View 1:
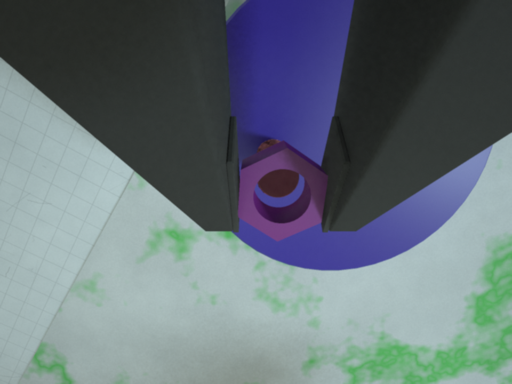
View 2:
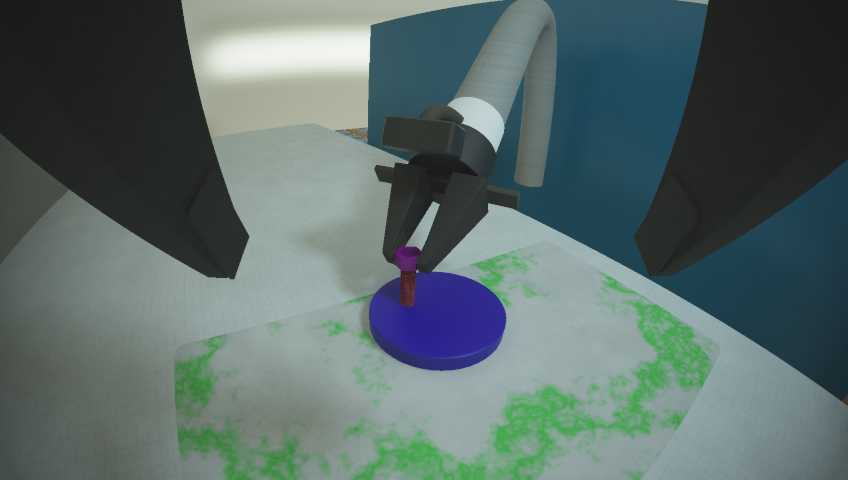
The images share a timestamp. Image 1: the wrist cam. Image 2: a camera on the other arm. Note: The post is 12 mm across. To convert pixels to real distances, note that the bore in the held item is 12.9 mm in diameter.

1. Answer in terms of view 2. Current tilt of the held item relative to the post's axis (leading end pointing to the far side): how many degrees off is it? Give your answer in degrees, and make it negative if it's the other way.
0
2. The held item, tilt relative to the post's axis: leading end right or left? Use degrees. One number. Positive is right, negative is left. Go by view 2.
0
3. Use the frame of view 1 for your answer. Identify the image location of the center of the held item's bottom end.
(279, 183)
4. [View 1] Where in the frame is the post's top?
(278, 178)
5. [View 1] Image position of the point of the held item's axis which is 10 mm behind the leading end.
(282, 196)
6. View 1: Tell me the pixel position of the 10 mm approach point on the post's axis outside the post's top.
(281, 189)
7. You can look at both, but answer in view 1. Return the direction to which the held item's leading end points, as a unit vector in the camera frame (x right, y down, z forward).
[0.00, -0.32, 0.95]
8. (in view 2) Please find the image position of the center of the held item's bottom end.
(408, 264)
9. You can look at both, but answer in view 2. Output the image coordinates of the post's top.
(408, 271)
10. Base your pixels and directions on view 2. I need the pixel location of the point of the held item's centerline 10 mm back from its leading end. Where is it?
(408, 252)
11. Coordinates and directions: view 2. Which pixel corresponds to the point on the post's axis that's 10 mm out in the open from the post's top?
(408, 260)
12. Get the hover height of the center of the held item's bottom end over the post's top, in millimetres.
6
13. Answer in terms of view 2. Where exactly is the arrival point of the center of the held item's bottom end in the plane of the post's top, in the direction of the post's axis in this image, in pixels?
(408, 271)
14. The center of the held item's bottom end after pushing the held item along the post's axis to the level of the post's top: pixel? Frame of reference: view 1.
(277, 177)
